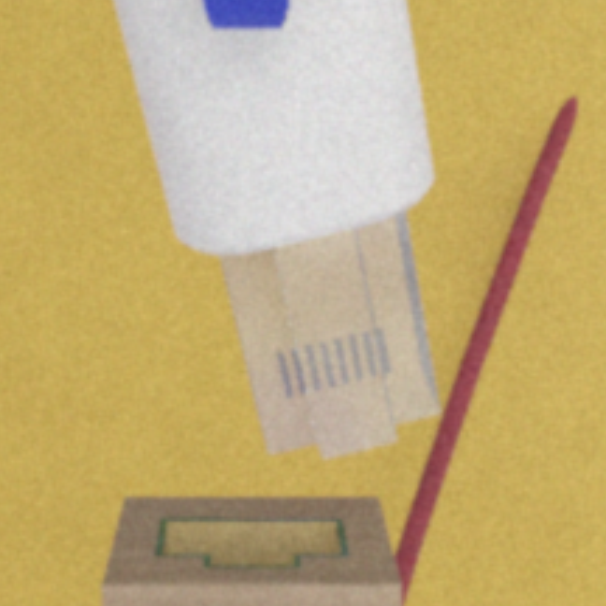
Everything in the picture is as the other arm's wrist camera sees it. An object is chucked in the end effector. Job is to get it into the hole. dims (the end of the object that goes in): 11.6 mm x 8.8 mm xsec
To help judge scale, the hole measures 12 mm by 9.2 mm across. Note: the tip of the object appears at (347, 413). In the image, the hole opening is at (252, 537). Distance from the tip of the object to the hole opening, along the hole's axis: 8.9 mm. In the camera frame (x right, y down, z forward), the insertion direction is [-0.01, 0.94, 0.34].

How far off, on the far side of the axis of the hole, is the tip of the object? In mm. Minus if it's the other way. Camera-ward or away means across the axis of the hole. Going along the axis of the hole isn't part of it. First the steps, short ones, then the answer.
Leading end at (347, 413), hole at (252, 537)
Gap along the axis ≈ 8.9 mm
Pushed straight in, it lands at (344, 538)
Its miss has a component of 0.4 px to the far side
Scale that way ≈ 4.73 px/mm
Offset = 0.4 / 4.73 = 0.1 mm
Final answer: 0.1

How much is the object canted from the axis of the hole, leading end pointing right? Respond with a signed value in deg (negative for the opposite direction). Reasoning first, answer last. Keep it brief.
Leading end at (347, 413)
20 mm back along its center line: (287, 127)
If it were straight, that would be at (354, 105)
The difference has a component of 67.9 px left
At about 16.22 px/mm, that's 67.9 / 16.22 = 4.2 mm
Its rear end leans asin(4.2 / 20) = 12° that way, so its leading end points right
Final answer: 12

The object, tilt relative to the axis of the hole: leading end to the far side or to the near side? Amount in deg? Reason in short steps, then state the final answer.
If it were straight, the object would be seen about 75° from end-on
It's seen about 61° from end-on
Its rear end leans 75 - 61 = 14° to the near side, so its leading end points to the far side
Final answer: far side, 14°

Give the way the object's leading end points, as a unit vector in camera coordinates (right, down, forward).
[0.20, 0.81, 0.56]
